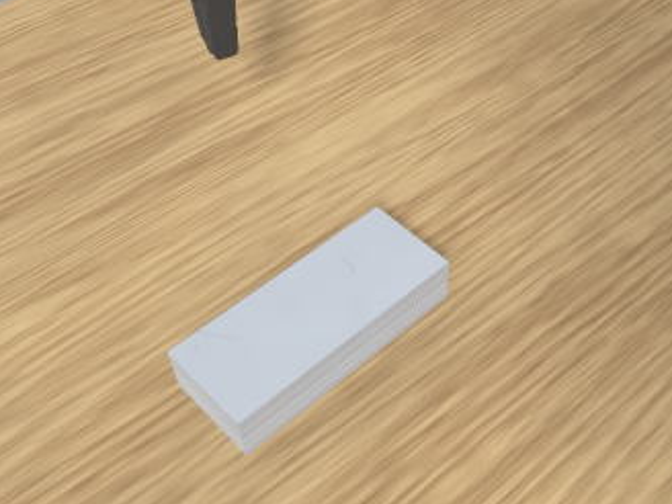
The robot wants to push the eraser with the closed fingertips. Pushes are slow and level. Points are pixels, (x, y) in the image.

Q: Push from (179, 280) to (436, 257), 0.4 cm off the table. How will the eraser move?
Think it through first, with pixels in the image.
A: In the image, it goes mostly right.
The center of mass is at (316, 322). Projected to the push's height, it's at (316, 327).
The push's line passes above the center of mass.
Pushing right, above the center of mass, turns it clockwise.
Answer: It slides, and turns clockwise by about 25° (seen from above).
